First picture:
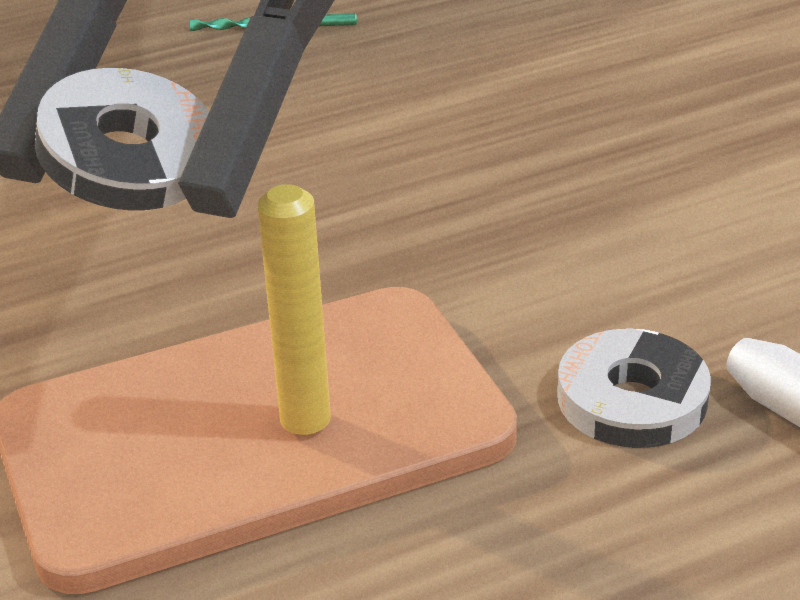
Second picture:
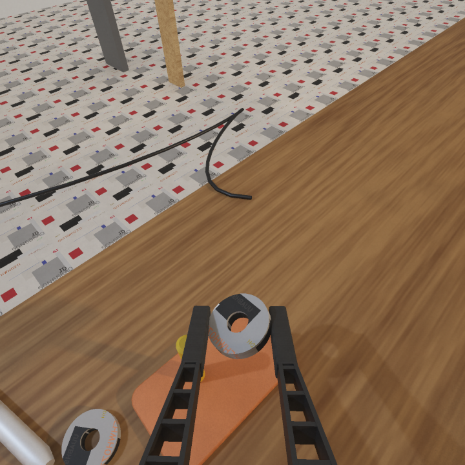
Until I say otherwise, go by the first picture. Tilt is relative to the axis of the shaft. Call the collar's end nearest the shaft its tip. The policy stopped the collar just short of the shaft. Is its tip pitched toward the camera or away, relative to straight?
Its tip is pitched away from the camera.
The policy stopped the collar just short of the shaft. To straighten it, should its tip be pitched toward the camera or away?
Its tip should be pitched toward the camera.
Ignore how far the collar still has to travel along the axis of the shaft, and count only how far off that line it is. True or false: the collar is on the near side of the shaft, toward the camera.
False
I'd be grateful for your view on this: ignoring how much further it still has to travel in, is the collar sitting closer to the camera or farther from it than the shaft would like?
farther
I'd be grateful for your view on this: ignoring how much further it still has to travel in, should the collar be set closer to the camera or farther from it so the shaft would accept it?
closer
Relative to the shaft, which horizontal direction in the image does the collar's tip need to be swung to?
Right
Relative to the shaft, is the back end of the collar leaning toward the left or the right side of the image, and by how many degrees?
Toward the right side, 14.0 degrees
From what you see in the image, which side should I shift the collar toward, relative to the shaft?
The right
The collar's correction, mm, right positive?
29 mm
